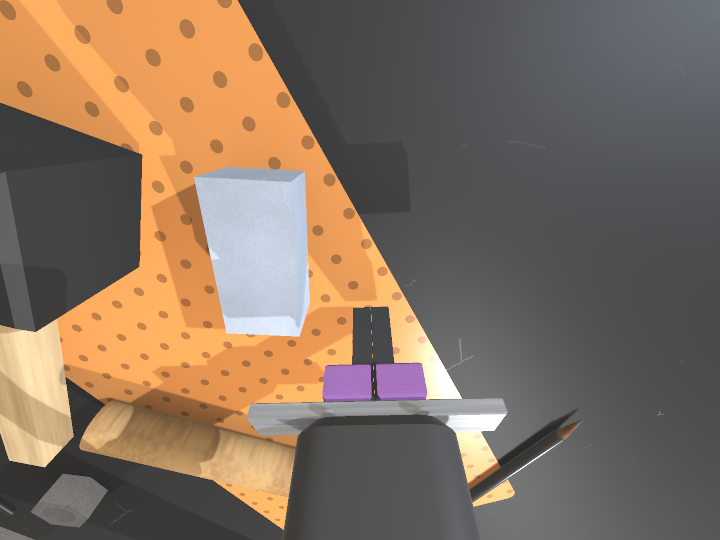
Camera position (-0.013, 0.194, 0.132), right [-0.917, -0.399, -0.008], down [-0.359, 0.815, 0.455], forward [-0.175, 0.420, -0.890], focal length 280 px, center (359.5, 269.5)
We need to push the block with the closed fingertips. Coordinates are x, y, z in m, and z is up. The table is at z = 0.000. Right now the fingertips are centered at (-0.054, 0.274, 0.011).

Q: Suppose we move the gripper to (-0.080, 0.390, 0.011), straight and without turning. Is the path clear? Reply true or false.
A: true
